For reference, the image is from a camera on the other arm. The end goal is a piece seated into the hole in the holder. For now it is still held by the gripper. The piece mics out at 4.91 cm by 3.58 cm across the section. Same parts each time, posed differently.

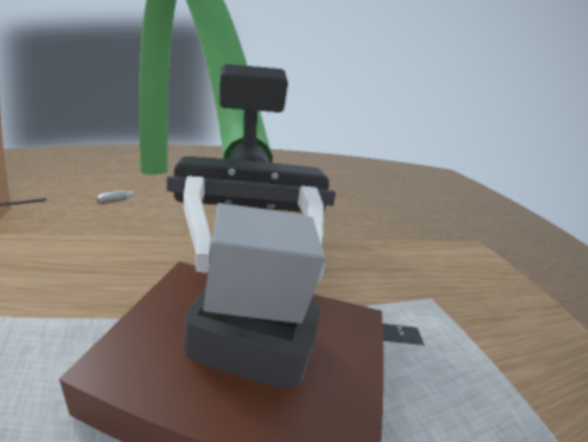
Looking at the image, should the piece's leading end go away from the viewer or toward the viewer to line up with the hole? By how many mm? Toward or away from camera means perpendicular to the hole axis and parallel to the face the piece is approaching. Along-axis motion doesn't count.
Away, 6.7 mm
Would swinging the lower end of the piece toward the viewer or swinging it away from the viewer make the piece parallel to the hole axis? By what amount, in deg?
Toward, 8°
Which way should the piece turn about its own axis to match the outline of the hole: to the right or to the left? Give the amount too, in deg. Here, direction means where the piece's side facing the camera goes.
Left, 17°
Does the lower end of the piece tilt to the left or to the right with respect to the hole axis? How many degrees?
Left, 4°
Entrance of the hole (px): [253, 308]
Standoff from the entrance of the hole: 13.4 mm

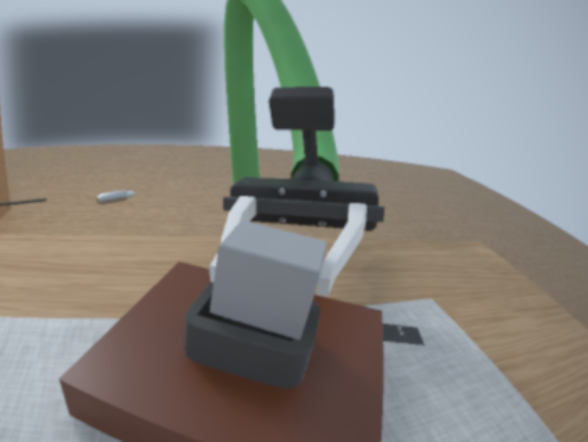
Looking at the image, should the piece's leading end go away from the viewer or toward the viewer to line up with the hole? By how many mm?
Away, 0.7 mm
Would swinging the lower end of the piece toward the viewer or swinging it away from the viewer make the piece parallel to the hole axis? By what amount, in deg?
Toward, 1°
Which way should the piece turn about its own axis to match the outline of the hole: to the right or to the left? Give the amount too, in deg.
0°
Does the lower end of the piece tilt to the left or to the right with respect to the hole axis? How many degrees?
Left, 3°
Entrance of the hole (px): [253, 308]
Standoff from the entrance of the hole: 1.2 mm

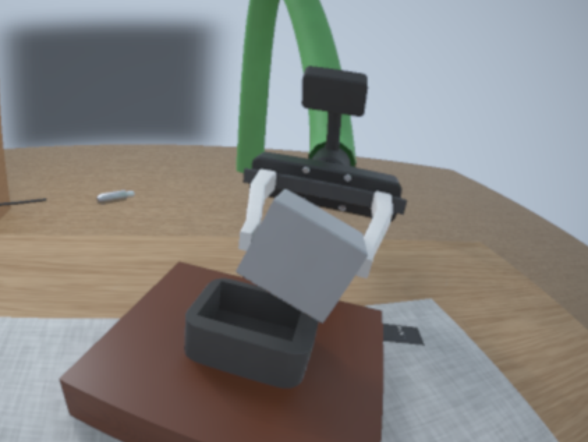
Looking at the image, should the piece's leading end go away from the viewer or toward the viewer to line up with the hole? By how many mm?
Away, 2.3 mm
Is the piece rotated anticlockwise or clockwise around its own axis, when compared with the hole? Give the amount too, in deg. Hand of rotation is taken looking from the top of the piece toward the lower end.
0°
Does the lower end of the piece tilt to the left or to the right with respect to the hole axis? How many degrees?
Left, 20°
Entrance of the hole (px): [253, 308]
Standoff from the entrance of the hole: 19.5 mm

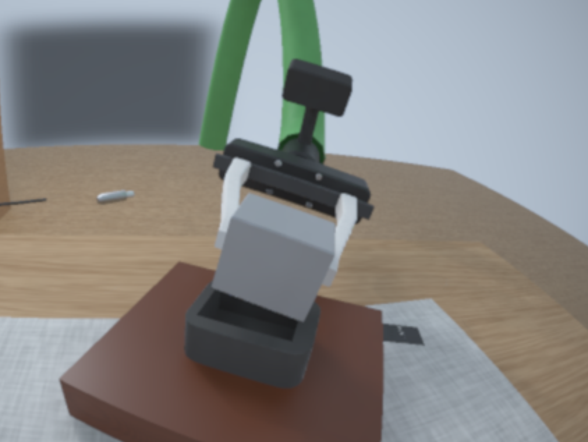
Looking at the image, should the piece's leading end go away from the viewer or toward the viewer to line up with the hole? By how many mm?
Away, 0.6 mm
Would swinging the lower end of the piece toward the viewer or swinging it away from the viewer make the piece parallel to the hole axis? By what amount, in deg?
Toward, 3°
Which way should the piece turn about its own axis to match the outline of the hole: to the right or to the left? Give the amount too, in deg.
Left, 3°
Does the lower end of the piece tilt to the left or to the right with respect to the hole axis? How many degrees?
Left, 10°
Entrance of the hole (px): [253, 308]
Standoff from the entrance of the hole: 15.1 mm

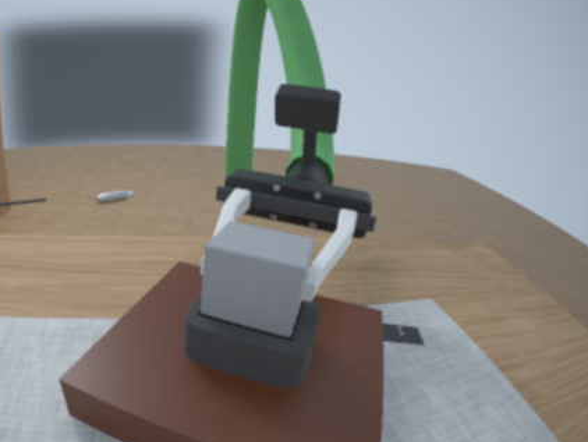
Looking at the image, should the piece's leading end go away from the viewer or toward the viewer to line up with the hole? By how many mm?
0.0 mm
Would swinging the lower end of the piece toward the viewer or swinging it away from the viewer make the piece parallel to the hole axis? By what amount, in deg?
0°
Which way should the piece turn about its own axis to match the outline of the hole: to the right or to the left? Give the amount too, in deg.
0°
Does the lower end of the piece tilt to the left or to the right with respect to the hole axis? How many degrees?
0°
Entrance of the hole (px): [253, 308]
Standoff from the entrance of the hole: 0.1 mm

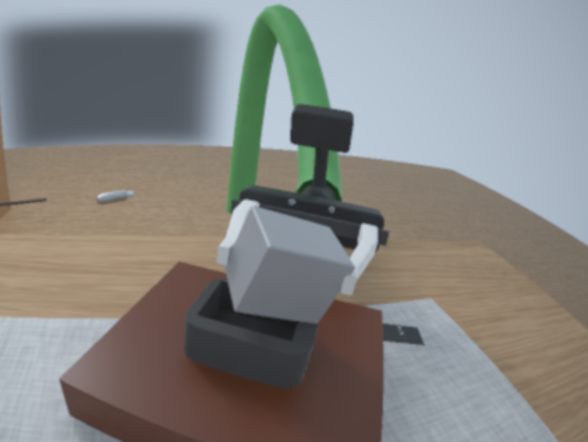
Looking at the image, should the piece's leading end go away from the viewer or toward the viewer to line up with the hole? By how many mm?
Toward, 2.1 mm
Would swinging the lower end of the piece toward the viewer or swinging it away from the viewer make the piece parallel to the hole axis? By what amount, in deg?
Toward, 3°
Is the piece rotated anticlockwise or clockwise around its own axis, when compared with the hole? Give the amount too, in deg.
Anticlockwise, 30°
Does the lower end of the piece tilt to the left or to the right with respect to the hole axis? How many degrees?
Left, 17°
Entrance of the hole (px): [253, 308]
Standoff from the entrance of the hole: 8.7 mm

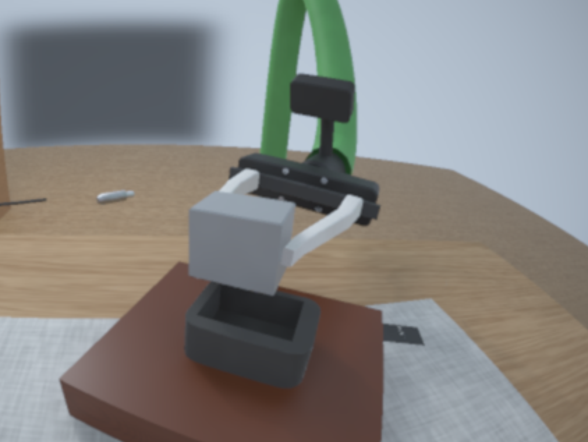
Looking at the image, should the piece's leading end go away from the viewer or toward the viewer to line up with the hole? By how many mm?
Toward, 17.6 mm
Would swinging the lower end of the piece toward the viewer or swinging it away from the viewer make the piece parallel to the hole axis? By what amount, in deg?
0°
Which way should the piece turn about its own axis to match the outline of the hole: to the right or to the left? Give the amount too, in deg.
Right, 1°
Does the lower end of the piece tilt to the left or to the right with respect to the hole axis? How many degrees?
Right, 2°
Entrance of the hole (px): [253, 308]
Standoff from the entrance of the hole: 12.0 mm

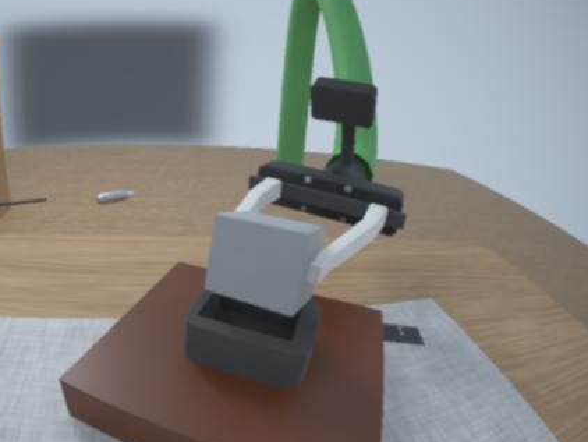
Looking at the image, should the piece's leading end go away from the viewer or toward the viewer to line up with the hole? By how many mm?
Away, 0.7 mm
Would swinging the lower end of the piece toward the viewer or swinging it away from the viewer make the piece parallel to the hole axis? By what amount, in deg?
Away, 14°
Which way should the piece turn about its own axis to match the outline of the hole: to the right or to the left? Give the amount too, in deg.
Right, 10°
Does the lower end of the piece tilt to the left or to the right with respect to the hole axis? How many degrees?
Left, 2°
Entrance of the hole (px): [253, 308]
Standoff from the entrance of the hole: 10.0 mm
